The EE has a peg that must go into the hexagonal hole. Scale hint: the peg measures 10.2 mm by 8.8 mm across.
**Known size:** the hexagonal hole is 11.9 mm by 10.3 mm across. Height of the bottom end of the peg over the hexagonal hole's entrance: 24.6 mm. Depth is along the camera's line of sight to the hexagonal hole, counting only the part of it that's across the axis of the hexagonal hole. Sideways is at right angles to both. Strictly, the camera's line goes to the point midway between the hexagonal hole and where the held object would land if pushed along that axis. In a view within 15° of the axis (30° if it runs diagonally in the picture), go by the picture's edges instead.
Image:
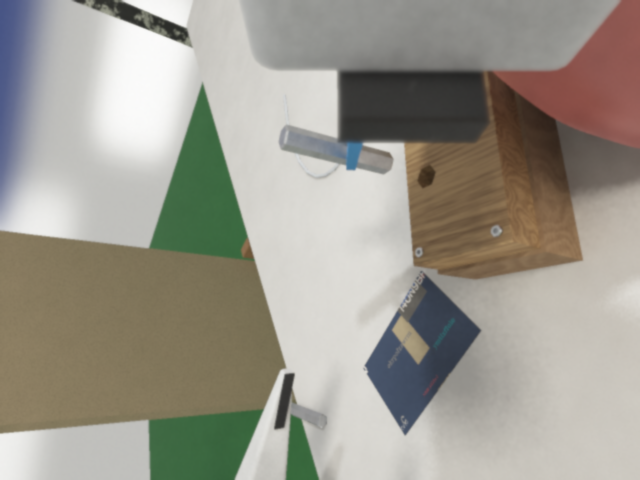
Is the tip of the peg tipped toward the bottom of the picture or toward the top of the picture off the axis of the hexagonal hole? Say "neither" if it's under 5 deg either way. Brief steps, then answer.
Tip at (387, 163)
50 mm back along its center line: (283, 137)
If it were straight, that would be at (290, 132)
The difference has a component of 7.0 px toward the bottom of the picture
At about 2.64 px/mm, that's 7.0 / 2.64 = 2.7 mm
Its back end leans asin(2.7 / 50) = 3° that way, so its tip points toward the top of the picture
Answer: neither
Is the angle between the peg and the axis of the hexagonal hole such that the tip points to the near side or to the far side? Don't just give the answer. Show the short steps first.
If it were straight, the peg would be seen about 51° from end-on
It's seen about 58° from end-on
Its back end leans 58 - 51 = 7° to the far side, so its tip points to the near side
Answer: near side
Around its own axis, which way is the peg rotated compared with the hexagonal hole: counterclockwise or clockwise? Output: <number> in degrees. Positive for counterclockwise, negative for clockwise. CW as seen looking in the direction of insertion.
0
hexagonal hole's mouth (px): (426, 176)
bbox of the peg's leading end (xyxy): [382, 154, 393, 172]
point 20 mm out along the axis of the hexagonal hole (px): (395, 166)
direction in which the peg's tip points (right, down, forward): [0.90, 0.13, 0.42]
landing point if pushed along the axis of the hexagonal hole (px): (425, 176)
